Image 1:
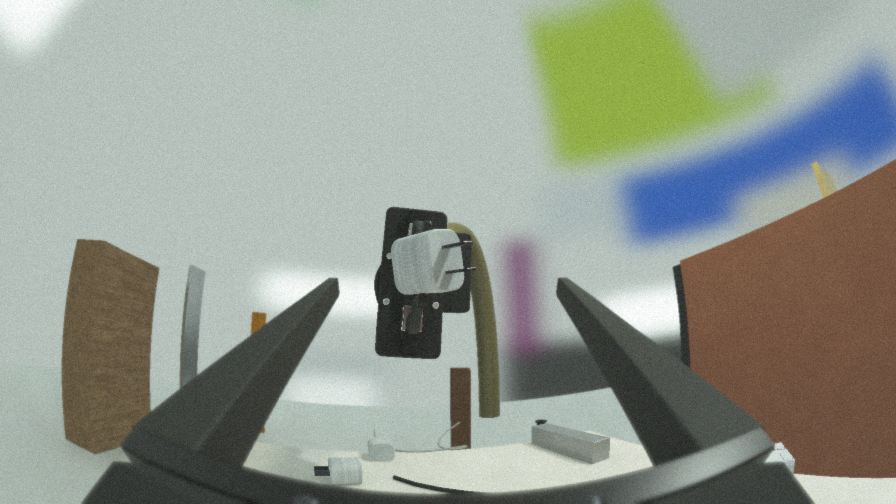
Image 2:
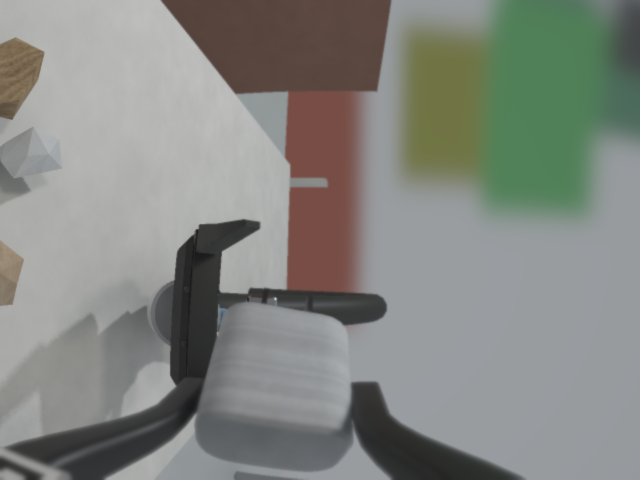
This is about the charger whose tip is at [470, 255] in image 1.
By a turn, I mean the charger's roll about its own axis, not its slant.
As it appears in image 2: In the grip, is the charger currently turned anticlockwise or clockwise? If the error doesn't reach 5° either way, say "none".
Clockwise
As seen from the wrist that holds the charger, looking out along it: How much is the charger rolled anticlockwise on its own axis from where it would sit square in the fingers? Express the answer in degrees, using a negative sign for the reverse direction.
-14
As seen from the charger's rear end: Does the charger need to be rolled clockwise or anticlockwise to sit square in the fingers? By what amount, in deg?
Anticlockwise, 14°
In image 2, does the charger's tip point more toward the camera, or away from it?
Away
